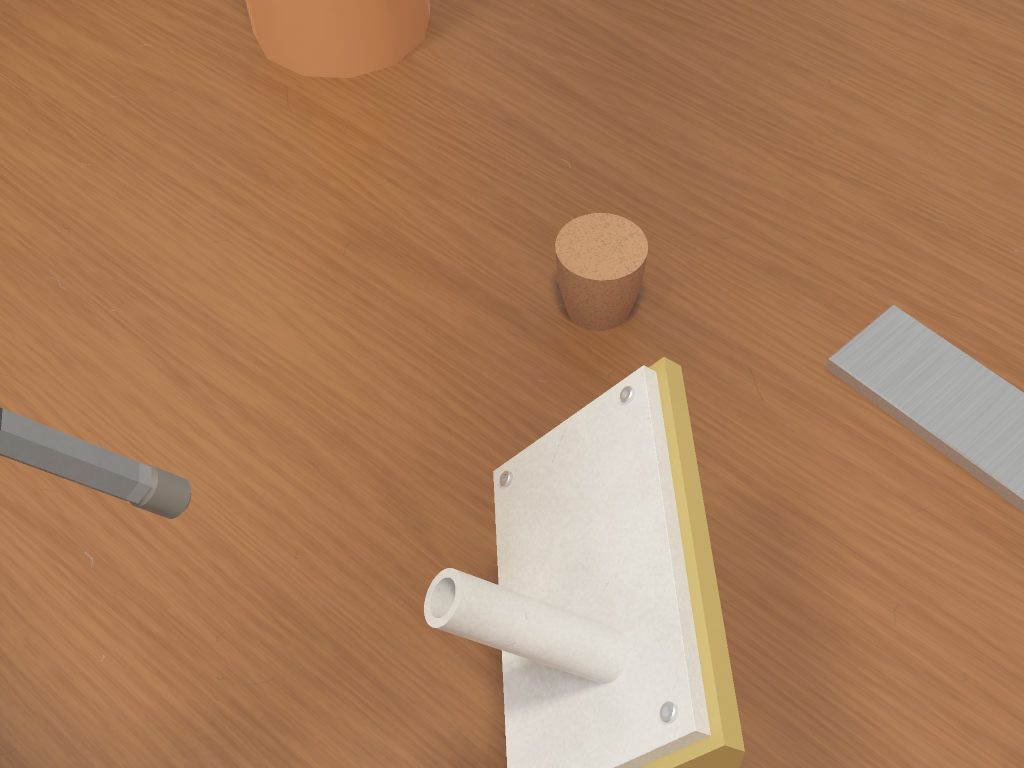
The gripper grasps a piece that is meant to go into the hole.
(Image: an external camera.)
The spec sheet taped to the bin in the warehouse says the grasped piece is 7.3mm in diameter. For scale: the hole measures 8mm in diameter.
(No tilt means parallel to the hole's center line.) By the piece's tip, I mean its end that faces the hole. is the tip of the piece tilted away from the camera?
yes
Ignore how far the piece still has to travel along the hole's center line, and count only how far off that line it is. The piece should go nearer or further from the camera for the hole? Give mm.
Nearer, 3.1 mm.
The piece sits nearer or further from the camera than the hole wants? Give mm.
Further, 3.1 mm.
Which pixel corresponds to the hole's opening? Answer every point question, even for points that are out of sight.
(442, 597)
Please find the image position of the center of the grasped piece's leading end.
(180, 499)
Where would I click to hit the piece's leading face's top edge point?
(186, 485)
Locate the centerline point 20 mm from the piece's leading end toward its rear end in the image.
(83, 463)
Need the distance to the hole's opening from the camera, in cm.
24.6 cm
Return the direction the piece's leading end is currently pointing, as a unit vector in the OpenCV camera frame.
[0.57, 0.36, 0.74]
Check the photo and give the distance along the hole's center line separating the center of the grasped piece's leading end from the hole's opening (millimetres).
54.8
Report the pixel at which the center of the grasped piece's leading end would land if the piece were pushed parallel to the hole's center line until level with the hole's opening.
(435, 590)
